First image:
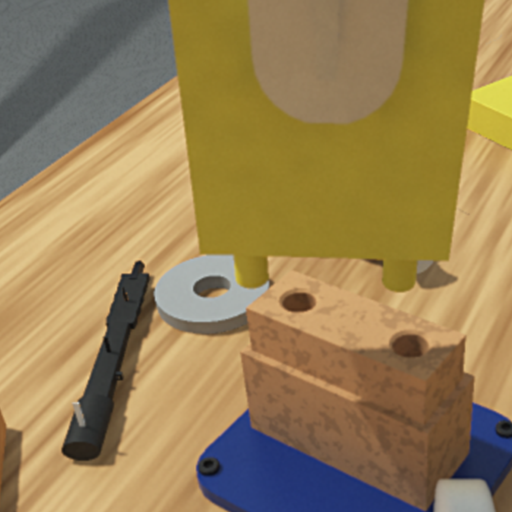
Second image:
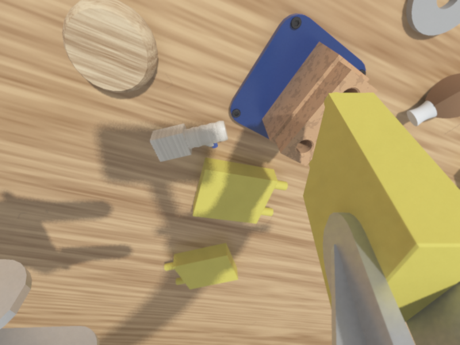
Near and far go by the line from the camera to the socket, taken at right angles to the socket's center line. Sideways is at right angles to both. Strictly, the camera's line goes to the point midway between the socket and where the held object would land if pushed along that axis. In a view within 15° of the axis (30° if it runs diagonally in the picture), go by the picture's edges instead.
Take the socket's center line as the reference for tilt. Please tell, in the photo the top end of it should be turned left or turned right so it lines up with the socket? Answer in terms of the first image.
left

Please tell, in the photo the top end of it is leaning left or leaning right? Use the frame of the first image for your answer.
right

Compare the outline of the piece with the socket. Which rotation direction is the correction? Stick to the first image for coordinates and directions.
Clockwise

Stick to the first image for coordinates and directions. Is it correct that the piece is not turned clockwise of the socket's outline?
Yes

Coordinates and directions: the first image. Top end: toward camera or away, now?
toward

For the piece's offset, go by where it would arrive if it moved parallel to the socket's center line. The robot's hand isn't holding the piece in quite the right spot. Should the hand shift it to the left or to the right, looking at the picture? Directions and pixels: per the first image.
It should shift it to the right.

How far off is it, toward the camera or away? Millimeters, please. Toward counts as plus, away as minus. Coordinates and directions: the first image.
+8.2 mm

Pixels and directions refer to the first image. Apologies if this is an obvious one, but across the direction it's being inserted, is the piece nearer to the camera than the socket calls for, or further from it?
nearer
